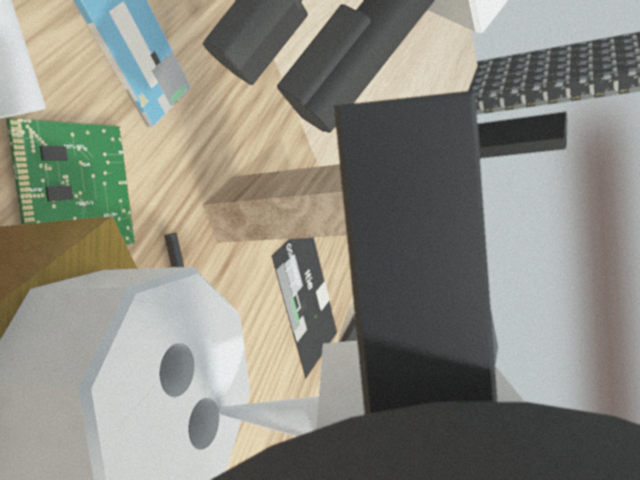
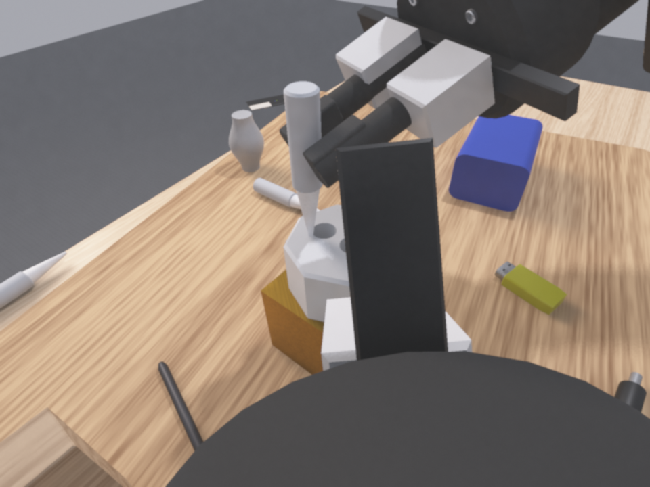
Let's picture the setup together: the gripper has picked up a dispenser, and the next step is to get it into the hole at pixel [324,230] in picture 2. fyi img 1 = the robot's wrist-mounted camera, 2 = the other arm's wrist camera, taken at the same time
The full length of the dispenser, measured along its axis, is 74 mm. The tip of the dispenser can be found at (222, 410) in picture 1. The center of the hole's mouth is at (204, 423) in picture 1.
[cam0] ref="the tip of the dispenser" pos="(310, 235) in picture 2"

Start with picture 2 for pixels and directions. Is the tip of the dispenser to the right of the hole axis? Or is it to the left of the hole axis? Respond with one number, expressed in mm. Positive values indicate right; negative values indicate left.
-7
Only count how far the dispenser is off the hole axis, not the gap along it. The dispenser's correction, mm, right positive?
7 mm
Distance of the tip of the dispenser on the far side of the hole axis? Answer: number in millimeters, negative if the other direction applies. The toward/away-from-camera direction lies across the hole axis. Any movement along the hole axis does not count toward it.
-3
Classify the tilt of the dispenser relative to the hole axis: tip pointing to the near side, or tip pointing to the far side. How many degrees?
far side, 0.5 deg
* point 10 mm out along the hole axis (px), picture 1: (238, 427)
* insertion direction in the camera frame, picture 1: [-0.89, 0.05, 0.44]
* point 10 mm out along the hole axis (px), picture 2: (323, 215)
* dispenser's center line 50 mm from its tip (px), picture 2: (305, 145)
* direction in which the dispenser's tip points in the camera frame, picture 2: [0.02, 0.73, 0.68]
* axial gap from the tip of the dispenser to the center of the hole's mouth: 0 mm
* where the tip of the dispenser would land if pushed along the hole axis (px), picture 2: (310, 235)
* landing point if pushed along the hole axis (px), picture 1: (222, 410)
